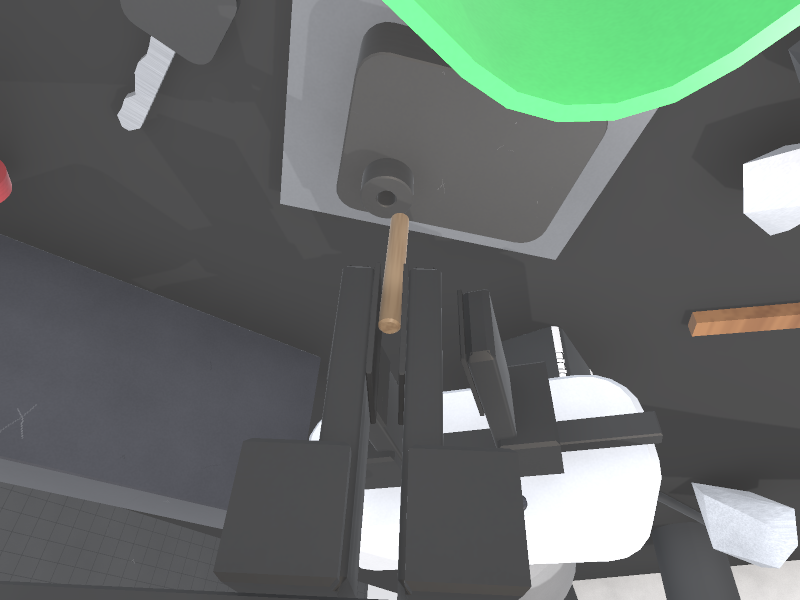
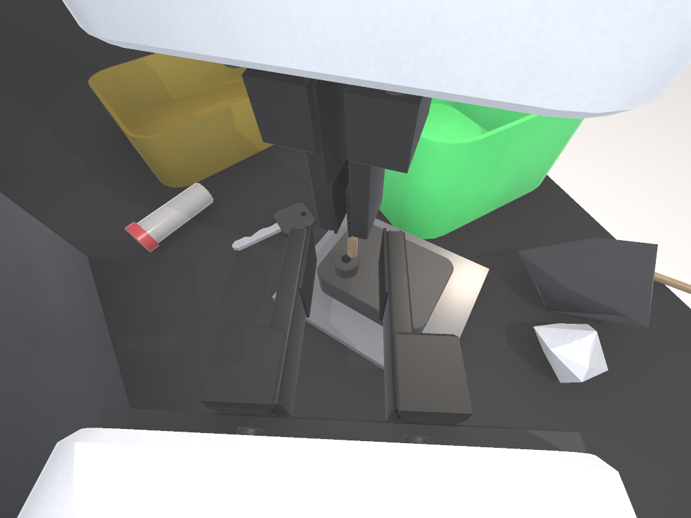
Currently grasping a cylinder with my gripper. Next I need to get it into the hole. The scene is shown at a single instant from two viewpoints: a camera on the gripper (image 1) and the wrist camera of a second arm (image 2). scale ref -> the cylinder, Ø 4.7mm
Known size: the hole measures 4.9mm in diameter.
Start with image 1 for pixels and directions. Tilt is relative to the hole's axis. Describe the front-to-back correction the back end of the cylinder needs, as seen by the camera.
Leaning away from the camera

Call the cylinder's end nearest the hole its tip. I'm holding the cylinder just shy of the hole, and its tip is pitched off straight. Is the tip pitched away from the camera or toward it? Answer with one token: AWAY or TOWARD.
AWAY

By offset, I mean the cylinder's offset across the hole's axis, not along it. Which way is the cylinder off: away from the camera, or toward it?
away

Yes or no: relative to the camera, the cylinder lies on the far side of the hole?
Yes

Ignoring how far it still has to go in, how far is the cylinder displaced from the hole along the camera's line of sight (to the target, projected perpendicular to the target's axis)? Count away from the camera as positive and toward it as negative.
+0.7 mm

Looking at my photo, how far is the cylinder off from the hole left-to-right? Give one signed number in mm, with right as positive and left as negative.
+4.0 mm
